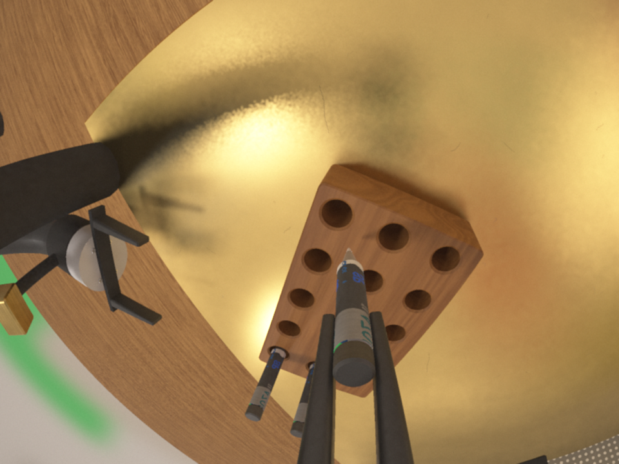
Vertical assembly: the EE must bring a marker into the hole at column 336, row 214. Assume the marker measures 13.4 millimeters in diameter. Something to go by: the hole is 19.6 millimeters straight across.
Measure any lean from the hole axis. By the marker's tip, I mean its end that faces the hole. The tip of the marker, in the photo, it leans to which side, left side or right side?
left
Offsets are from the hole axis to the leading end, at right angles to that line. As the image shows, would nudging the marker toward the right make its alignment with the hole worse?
Yes
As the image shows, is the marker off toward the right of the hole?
Yes
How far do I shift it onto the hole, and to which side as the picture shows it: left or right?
13.1 mm to the left
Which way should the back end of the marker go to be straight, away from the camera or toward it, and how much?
Away from the camera, 11.0 degrees.
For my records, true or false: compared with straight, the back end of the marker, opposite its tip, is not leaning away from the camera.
True
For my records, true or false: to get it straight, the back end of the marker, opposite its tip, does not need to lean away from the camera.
False
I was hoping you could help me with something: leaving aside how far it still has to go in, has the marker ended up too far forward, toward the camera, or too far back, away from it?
back
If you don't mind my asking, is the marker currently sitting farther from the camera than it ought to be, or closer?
farther
